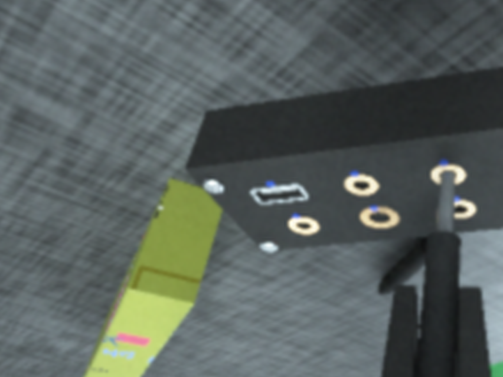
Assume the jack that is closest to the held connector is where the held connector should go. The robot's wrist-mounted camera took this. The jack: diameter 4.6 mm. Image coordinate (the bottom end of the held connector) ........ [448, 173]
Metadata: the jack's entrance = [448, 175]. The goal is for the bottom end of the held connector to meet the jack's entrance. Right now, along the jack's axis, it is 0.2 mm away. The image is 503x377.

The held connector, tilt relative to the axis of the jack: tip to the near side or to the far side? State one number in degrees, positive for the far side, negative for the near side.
-1
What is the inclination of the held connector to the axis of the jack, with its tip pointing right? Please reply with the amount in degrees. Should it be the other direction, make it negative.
3
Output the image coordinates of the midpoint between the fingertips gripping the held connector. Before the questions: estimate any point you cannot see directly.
[437, 305]
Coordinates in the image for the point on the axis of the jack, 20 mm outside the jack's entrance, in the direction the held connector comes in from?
[447, 248]
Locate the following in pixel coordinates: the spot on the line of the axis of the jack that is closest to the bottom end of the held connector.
[448, 175]
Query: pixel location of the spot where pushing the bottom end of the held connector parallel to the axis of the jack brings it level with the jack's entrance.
[448, 173]
